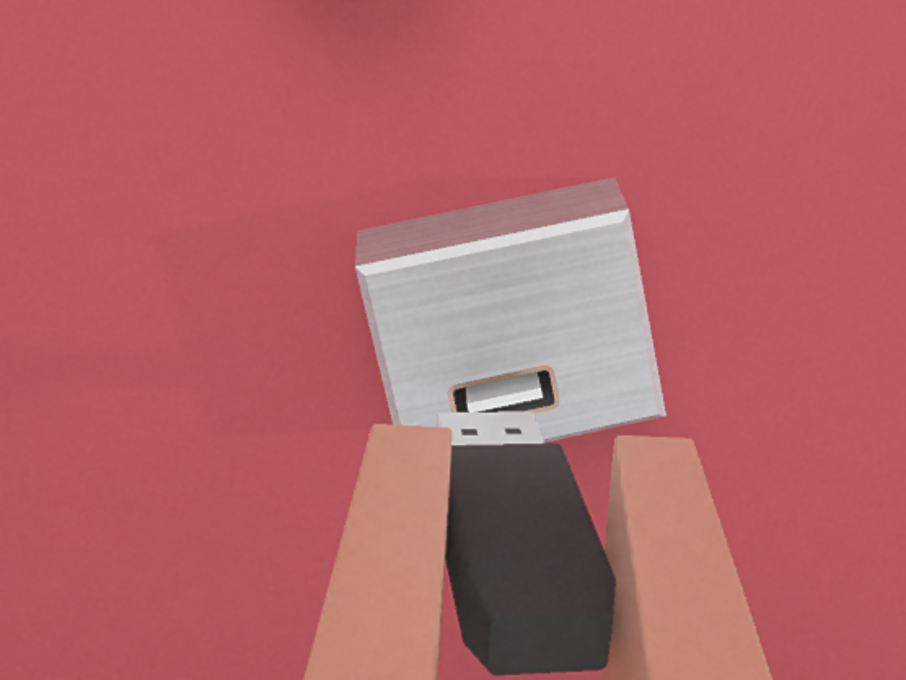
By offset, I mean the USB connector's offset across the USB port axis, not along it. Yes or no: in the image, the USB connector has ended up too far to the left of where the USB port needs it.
Yes
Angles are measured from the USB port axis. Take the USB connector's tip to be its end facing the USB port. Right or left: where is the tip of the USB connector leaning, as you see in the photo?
left
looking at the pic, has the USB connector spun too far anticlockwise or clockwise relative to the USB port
clockwise
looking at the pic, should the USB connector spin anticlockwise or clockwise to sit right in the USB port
anticlockwise
